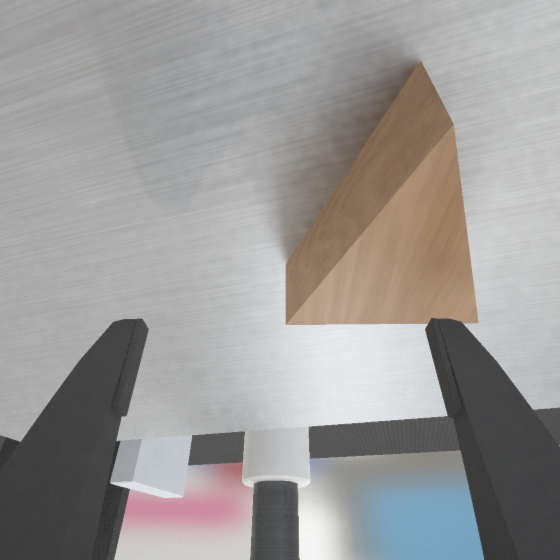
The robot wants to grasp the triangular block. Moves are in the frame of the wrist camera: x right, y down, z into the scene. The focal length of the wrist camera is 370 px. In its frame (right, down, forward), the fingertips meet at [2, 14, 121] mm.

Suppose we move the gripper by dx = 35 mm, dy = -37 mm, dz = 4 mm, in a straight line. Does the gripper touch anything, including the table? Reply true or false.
true
